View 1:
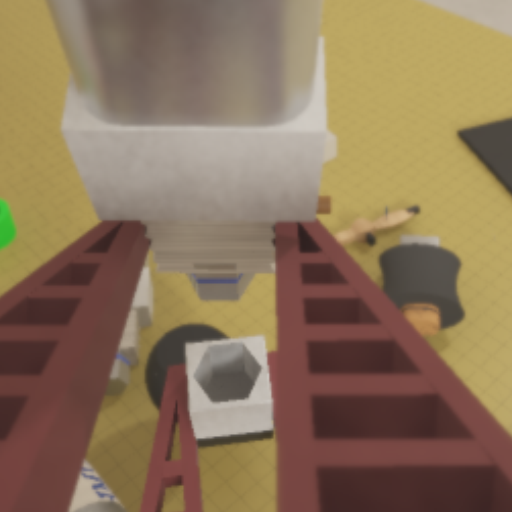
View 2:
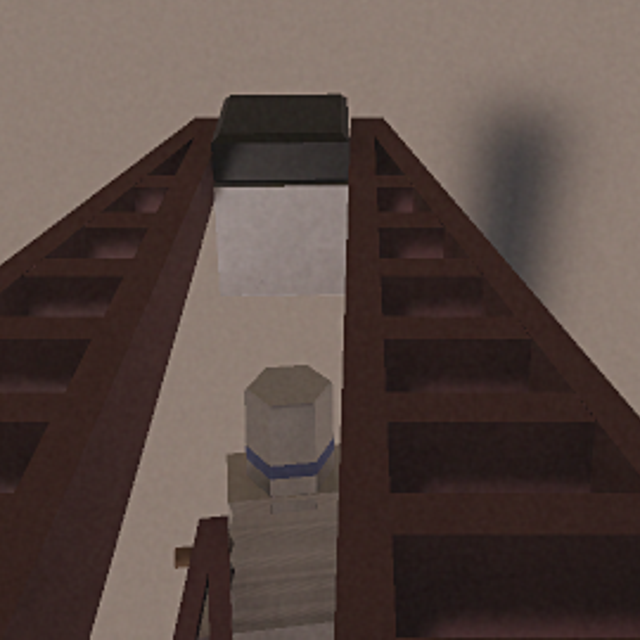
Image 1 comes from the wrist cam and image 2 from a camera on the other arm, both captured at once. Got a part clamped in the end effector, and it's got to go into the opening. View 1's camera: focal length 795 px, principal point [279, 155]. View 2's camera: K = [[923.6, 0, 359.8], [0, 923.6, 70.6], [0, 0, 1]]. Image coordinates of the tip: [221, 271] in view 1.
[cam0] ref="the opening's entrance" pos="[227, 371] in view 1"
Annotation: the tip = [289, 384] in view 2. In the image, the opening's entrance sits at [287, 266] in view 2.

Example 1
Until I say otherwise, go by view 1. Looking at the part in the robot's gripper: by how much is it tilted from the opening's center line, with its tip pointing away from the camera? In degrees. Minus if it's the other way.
9
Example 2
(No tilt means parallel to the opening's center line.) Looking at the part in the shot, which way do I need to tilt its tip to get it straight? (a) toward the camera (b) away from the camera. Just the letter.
a
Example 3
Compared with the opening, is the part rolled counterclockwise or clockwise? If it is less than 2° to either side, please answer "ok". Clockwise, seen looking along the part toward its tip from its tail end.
Clockwise
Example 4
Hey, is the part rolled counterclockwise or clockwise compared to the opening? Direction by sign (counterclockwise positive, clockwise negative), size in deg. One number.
-7
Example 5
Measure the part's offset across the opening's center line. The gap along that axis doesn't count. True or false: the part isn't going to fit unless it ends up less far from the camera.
True
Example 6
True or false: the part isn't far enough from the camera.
False
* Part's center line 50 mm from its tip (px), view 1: [204, 141]
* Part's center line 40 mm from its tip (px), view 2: [293, 597]
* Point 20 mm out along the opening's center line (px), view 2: [291, 381]
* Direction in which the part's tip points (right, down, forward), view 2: [0.00, -0.98, -0.19]
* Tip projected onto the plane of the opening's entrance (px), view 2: [284, 236]
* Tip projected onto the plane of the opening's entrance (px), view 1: [228, 334]
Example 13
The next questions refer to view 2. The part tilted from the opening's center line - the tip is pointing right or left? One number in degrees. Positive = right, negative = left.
1
